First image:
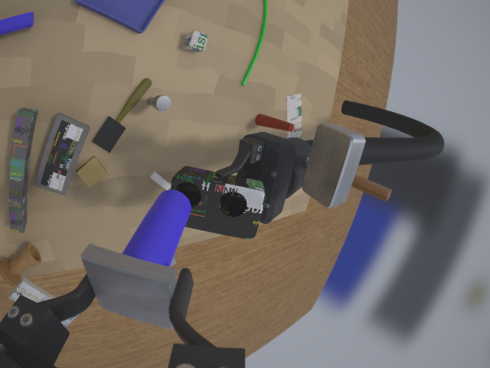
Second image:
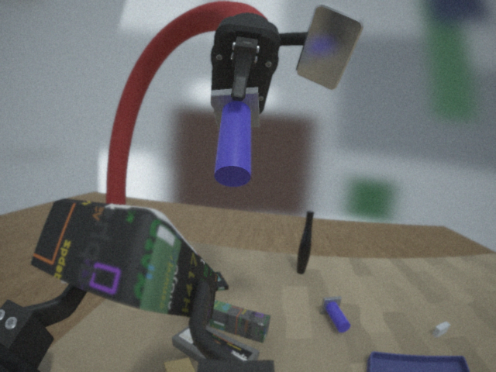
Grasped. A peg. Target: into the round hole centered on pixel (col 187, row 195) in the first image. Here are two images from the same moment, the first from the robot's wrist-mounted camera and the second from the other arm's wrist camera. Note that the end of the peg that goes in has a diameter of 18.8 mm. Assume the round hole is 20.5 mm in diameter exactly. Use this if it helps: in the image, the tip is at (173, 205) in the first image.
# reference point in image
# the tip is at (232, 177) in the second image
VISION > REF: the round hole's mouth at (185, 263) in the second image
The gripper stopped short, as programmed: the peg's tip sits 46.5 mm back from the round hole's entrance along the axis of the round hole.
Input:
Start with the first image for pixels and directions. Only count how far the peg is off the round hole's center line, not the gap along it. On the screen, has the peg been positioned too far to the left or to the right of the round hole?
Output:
It has been positioned too far to the right.
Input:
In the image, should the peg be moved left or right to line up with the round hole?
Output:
Left
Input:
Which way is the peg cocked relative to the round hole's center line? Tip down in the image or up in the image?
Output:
Up
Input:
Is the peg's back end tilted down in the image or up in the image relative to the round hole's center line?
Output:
Down
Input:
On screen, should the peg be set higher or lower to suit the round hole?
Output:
lower
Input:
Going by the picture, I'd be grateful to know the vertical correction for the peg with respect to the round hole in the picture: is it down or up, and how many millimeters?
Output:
Down, 14.8 mm
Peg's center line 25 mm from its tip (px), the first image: (158, 236)
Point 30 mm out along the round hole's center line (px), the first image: (176, 215)
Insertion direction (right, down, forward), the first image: [0.01, -0.36, 0.93]
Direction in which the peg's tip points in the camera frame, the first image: [0.02, -0.45, 0.89]
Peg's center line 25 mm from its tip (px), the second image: (234, 141)
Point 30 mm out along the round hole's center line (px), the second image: (197, 205)
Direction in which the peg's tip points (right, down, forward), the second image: [-0.01, 0.84, -0.54]
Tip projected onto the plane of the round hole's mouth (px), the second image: (217, 266)
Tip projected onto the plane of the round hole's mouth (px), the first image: (193, 176)
